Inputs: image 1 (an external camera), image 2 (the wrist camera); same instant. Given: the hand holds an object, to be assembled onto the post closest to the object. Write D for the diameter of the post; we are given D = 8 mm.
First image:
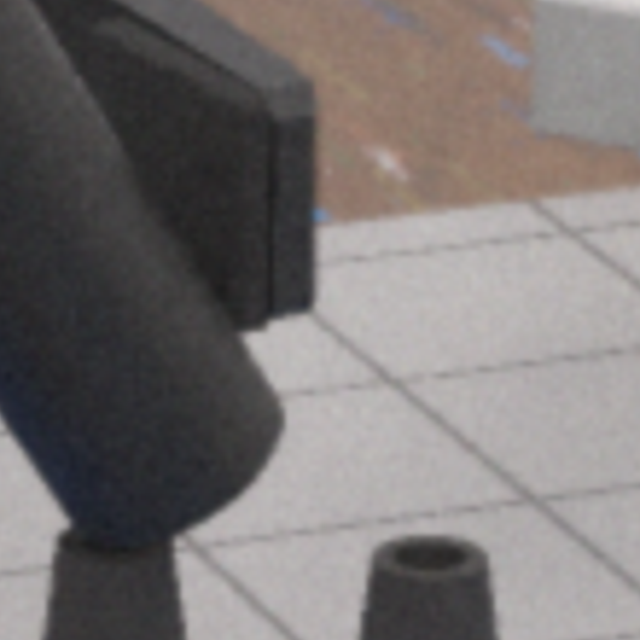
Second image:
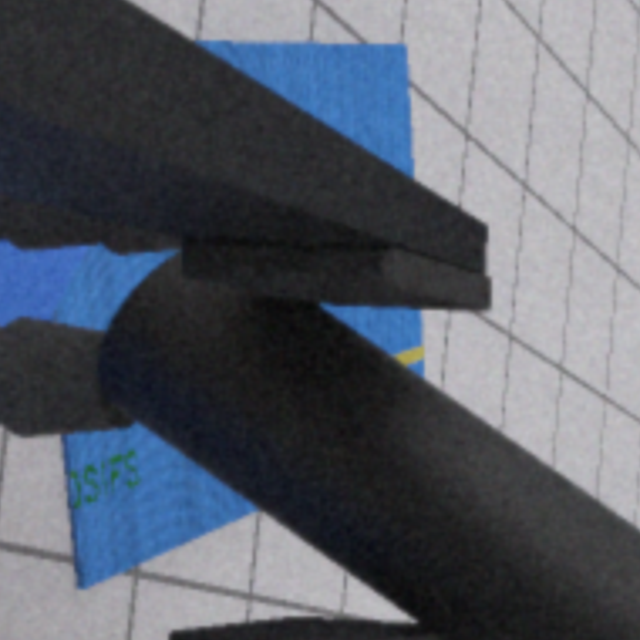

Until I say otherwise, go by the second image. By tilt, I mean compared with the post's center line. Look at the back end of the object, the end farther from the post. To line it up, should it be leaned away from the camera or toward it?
Away
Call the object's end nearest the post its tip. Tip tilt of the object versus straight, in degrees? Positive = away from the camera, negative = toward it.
+4°
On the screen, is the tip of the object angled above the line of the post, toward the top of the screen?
Yes
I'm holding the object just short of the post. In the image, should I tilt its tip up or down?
Down
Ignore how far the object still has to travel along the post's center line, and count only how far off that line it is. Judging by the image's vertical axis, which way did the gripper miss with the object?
Up
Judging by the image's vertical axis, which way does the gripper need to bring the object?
Down
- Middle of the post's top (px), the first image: (114, 540)
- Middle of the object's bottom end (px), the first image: (178, 466)
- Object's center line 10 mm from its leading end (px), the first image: (90, 329)
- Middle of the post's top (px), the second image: (123, 382)
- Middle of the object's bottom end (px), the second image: (172, 322)
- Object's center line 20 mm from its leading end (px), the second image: (412, 493)
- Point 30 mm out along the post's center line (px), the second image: (564, 403)
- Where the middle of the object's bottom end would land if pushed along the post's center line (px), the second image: (123, 320)
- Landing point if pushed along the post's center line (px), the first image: (178, 525)
